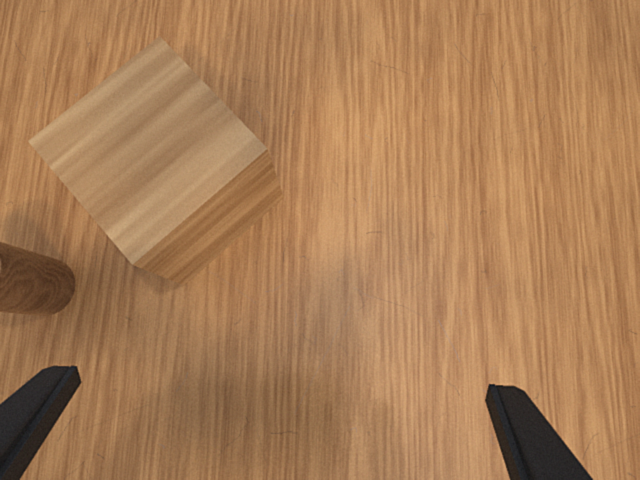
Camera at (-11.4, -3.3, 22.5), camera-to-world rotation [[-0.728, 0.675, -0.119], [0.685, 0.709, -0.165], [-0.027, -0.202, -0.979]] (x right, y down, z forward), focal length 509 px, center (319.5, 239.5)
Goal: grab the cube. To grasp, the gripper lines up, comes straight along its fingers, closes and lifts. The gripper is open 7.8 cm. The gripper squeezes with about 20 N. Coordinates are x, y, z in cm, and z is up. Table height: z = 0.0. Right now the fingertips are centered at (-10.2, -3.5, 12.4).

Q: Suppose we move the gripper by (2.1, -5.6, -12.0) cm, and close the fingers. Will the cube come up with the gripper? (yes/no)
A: no

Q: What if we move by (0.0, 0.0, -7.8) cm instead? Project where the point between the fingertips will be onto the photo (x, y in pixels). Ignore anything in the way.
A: (304, 365)

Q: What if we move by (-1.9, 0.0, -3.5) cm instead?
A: (347, 321)
